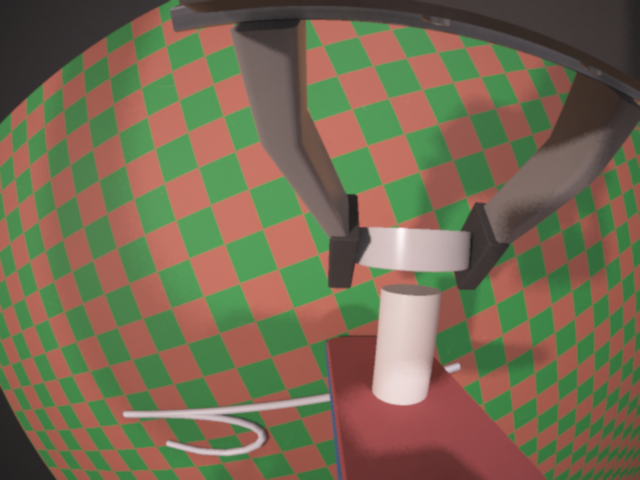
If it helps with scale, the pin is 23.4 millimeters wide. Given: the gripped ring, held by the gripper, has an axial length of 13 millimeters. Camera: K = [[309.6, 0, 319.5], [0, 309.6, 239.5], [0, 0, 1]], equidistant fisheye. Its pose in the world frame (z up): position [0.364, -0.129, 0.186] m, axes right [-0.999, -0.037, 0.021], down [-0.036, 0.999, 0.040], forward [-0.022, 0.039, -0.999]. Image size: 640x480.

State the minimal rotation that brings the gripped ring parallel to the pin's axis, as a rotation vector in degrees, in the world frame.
[0, 0, 0]

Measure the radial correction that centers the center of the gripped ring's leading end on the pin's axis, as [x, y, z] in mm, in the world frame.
[0.0, 0.0, 2.8]

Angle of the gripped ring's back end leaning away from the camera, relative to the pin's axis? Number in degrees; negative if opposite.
0
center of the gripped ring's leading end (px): [410, 263]
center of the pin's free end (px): [411, 289]
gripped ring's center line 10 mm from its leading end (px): [412, 238]
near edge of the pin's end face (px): [410, 295]
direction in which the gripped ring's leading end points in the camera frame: [-0.04, 1.00, 0.04]
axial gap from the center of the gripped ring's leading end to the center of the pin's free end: 9.6 mm
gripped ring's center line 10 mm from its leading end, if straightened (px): [412, 238]
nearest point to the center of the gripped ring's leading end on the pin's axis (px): [412, 264]
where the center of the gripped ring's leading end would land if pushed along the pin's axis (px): [409, 288]
